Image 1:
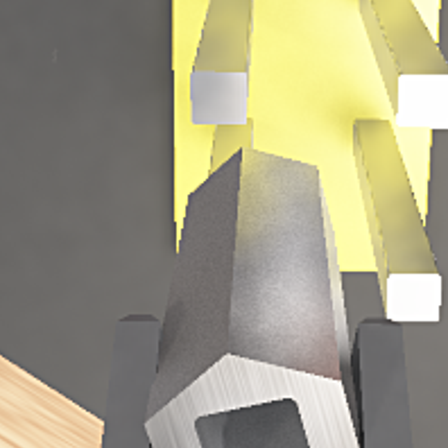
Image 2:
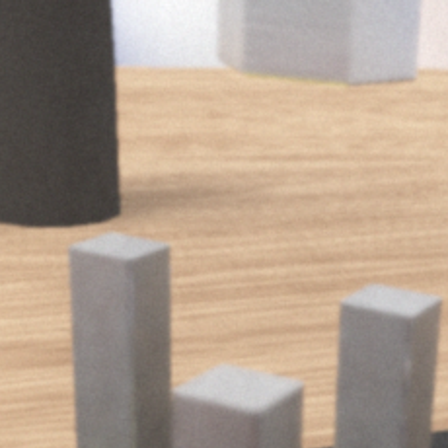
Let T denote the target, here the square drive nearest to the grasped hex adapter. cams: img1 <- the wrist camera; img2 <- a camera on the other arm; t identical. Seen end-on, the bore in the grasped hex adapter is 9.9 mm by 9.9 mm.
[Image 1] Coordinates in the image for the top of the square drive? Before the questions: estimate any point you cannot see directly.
(218, 98)

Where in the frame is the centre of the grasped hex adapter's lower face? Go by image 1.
(261, 213)

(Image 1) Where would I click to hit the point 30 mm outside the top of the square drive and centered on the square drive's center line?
(206, 179)

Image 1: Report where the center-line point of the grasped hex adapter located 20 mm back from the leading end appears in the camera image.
(260, 294)

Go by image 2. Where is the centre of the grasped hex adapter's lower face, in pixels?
(316, 70)

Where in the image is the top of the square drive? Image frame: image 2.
(391, 299)

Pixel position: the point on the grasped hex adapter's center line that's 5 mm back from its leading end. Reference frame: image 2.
(317, 21)

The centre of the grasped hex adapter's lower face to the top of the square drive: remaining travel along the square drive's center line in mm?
26 mm

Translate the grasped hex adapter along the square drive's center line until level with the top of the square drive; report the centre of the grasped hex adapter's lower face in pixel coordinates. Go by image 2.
(307, 304)

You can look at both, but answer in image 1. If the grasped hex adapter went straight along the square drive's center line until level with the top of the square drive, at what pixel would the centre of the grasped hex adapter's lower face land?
(263, 138)

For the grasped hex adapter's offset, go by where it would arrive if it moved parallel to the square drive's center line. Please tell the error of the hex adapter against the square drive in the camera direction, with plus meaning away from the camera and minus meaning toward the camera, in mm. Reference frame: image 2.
-4 mm

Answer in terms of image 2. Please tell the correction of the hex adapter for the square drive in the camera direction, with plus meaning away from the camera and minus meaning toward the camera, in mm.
+4 mm

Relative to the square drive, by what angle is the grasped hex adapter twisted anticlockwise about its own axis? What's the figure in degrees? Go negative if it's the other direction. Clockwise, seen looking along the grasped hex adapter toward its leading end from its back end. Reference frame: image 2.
15

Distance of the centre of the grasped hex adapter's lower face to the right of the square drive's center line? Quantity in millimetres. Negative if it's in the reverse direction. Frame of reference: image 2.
-10

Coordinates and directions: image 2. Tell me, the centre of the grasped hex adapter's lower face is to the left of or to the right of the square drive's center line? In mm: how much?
10 mm left

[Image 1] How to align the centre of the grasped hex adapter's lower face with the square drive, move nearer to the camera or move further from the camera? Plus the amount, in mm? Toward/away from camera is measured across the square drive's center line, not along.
7 mm nearer

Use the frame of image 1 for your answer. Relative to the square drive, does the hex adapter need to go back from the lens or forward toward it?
Forward toward the lens, 7 mm.
